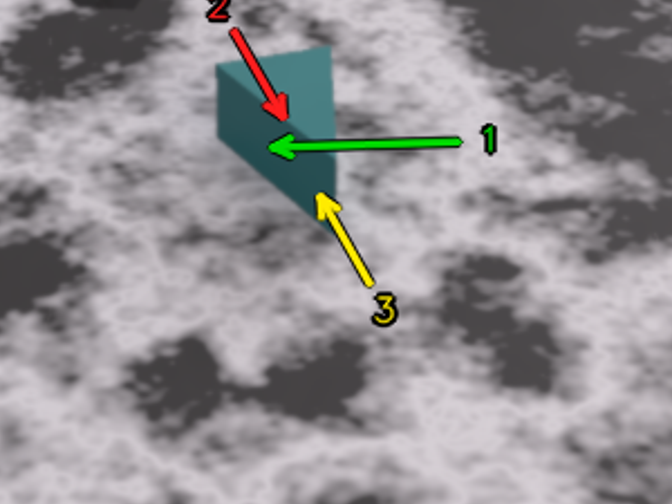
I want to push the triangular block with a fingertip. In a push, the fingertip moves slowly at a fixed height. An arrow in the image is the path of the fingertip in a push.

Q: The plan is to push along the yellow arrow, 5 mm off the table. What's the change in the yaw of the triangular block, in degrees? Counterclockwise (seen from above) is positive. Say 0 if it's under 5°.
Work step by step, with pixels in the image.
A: The push goes from [369, 283] to [320, 197].
In the image, it goes mostly up.
The center of mass is at [293, 125]. Projected to the push's height, it's at [293, 149].
The push's line passes through the center of mass.
Pushing up, through the center of mass, slides it with almost no turn.
Answer: 0
